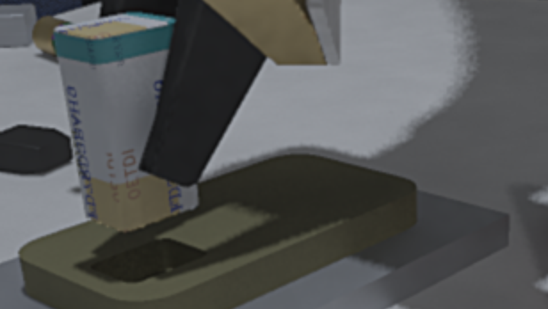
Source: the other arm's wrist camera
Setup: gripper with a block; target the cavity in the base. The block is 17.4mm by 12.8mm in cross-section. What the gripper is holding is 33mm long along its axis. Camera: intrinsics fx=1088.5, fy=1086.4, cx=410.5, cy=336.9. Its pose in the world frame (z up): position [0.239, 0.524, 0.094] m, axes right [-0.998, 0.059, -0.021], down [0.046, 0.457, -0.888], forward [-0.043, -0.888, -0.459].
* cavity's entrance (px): [149, 259]
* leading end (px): [142, 211]
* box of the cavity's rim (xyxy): [85, 236, 212, 285]
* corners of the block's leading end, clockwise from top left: [81, 218], [158, 191], [203, 205], [125, 233]
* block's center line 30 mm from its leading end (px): [118, 44]
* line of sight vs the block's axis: 71°
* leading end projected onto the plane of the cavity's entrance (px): [149, 259]
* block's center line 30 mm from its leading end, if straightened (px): [119, 44]
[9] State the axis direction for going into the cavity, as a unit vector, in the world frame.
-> [0.00, 0.00, -1.00]
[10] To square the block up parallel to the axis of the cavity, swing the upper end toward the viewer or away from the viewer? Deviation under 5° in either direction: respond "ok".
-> ok
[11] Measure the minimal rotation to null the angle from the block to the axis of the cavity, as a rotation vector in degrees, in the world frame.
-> [0, 0, 0]
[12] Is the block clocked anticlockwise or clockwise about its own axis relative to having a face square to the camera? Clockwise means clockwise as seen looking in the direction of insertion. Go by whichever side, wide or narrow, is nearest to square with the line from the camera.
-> anticlockwise
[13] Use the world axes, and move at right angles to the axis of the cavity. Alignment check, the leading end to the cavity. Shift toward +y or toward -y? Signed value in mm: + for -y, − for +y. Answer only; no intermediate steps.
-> 0.0
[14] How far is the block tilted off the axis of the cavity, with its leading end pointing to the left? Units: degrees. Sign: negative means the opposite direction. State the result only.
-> 0
